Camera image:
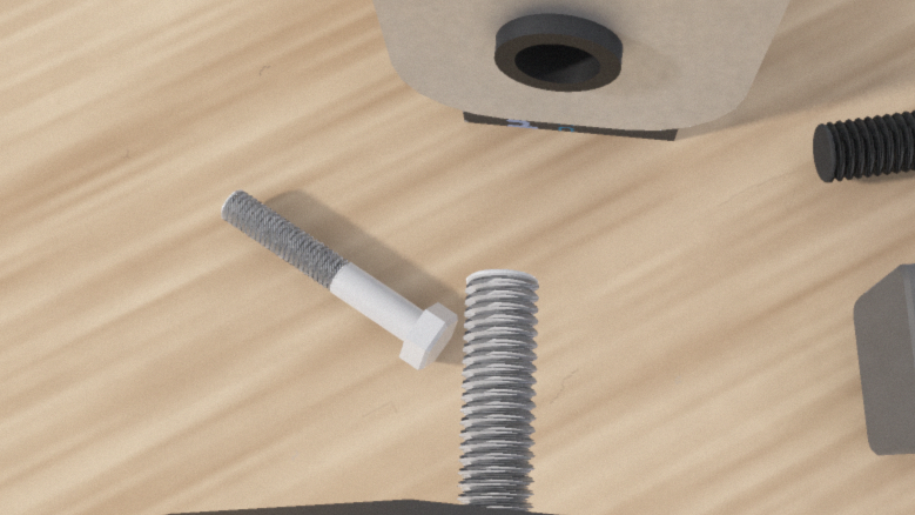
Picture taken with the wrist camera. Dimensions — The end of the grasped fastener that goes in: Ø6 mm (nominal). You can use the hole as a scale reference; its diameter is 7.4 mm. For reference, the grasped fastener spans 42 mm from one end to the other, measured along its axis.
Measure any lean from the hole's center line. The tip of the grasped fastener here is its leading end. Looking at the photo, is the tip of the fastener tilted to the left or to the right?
To the left.

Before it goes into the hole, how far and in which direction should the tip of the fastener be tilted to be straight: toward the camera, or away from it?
2.7° toward the camera

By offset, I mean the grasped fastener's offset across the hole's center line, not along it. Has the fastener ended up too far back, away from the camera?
No

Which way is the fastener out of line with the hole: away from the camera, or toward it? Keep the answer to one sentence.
It is out of line toward the camera.

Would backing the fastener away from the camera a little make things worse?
No

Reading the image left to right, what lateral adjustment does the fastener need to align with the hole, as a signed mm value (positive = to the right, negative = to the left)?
+2.7 mm

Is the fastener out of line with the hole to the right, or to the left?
left

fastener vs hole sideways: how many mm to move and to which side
2.7 mm, right
